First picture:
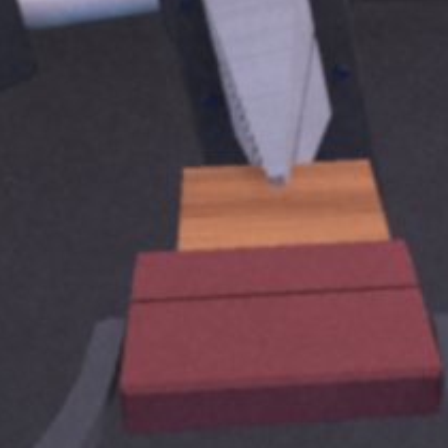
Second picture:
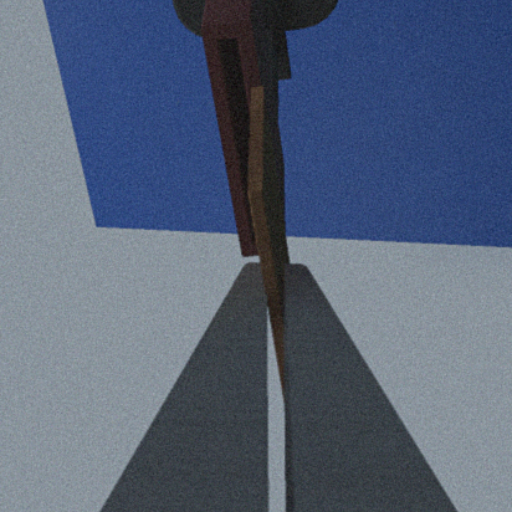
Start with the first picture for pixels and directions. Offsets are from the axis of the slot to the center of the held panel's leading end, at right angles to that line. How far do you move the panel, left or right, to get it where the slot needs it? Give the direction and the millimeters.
2.8 mm left
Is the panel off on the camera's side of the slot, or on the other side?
the other side
